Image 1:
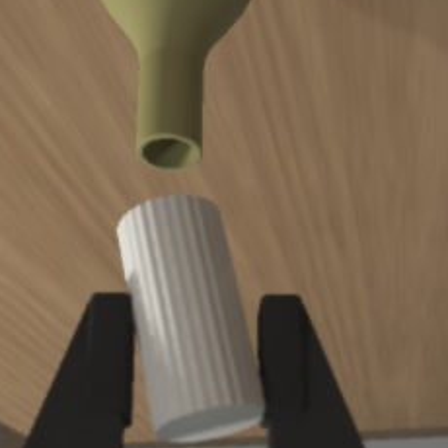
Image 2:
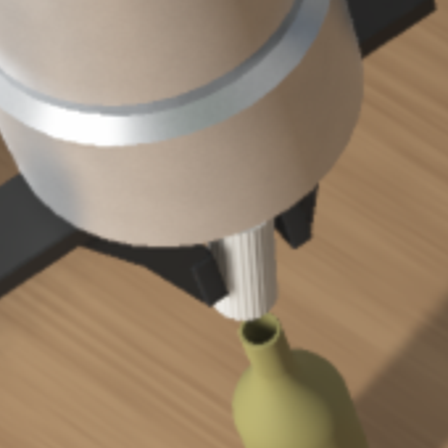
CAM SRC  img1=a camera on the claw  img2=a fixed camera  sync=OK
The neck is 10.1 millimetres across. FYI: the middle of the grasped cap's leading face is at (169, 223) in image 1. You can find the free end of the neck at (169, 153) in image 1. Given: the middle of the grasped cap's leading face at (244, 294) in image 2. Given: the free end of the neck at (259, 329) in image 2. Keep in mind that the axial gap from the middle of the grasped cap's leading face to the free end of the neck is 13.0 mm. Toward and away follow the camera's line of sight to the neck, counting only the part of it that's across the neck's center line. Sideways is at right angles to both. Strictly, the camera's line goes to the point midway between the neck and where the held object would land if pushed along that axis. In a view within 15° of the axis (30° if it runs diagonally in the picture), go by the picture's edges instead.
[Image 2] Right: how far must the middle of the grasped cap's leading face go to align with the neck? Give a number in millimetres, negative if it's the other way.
0.1

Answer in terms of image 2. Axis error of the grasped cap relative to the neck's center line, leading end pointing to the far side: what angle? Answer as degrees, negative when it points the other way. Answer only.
-4

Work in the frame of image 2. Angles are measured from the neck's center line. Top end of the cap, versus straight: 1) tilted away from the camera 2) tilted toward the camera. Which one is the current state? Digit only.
1

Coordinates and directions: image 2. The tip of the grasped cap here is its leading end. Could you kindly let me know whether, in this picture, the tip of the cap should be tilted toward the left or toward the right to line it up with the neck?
The tip should be tilted toward the right.

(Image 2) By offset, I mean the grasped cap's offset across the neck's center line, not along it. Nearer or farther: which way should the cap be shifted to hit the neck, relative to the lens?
Nearer

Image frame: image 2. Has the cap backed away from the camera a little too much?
Yes
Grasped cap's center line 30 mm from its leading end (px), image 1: (210, 420)
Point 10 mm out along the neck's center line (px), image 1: (167, 212)
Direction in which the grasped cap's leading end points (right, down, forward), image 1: [-0.21, -0.92, 0.34]
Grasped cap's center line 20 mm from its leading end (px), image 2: (240, 238)
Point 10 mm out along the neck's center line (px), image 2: (250, 308)
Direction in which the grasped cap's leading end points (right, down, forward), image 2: [-0.12, 0.59, 0.80]
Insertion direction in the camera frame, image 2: [0.03, 0.47, 0.88]
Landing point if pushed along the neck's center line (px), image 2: (256, 322)
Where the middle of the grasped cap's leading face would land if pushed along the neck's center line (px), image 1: (171, 146)
